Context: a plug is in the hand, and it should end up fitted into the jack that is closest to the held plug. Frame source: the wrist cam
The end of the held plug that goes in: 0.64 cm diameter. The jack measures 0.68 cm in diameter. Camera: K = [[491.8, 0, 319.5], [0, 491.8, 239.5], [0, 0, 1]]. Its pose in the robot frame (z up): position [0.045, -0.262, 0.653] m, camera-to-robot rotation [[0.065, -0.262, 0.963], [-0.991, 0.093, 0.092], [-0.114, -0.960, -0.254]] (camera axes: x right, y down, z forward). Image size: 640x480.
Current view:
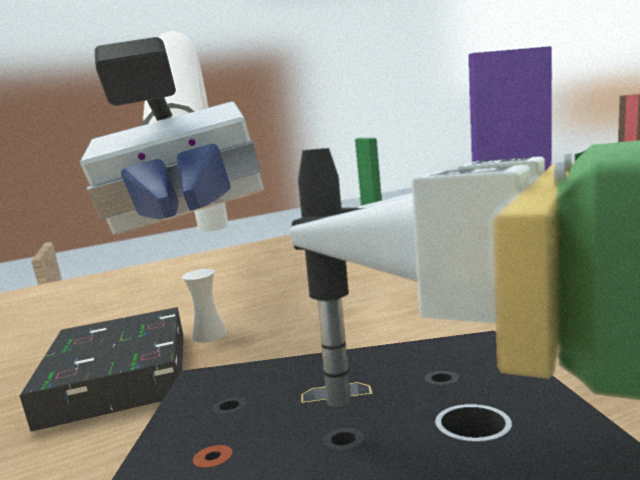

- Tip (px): [339, 404]
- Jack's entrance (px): [343, 438]
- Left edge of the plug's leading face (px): [330, 405]
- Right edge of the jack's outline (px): [356, 437]
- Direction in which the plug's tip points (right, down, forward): [0.09, 0.98, 0.17]
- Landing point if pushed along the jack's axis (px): [343, 438]
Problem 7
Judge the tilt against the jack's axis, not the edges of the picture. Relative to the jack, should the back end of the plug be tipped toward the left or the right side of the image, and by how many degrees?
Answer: Toward the left side, 2 degrees
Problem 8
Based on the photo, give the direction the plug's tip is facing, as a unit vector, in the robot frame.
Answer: [-0.09, 0.02, -1.00]
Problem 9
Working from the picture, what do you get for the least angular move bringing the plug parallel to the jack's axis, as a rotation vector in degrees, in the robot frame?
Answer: [-2, 3, 0]
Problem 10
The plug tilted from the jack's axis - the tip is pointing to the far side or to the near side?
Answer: Far side
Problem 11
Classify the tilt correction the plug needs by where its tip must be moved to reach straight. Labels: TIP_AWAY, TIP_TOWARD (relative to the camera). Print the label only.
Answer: TIP_TOWARD
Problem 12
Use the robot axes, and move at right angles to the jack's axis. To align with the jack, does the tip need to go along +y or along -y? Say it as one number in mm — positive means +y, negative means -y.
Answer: 0
